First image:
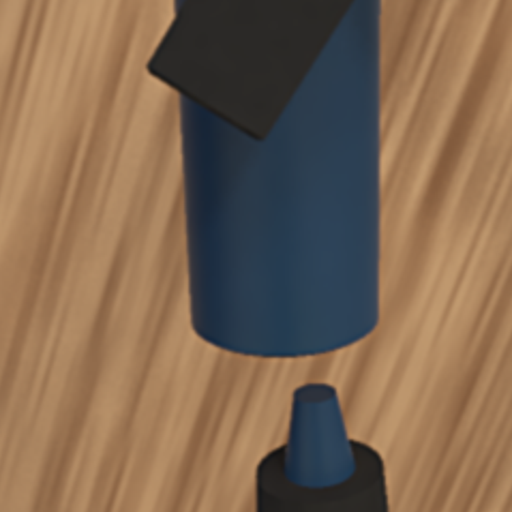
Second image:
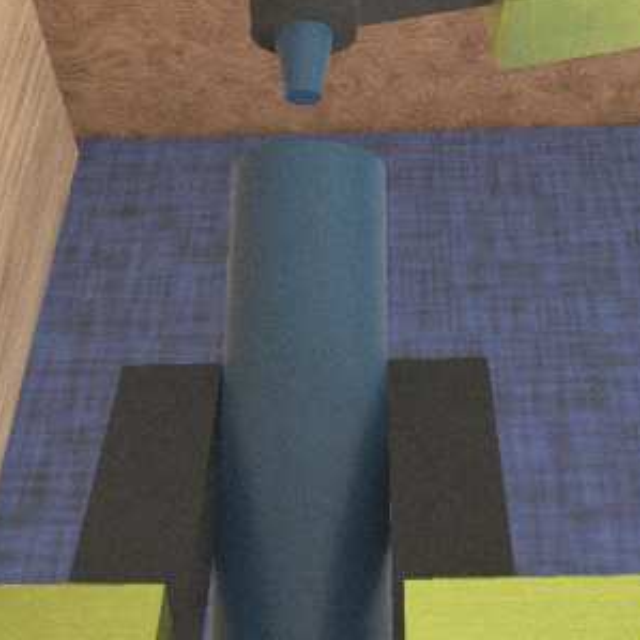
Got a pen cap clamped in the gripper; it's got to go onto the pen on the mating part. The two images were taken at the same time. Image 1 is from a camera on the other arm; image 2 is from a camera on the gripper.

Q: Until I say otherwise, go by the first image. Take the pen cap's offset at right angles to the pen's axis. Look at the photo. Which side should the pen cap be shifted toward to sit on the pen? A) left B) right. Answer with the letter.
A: B
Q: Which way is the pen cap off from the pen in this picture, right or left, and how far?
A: Left, 2 mm
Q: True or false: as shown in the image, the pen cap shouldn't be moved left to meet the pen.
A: True
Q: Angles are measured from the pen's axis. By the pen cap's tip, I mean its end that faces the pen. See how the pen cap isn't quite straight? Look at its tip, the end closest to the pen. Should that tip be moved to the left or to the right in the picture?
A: Right
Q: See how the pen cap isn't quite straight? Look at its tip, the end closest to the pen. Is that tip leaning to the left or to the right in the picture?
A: Left
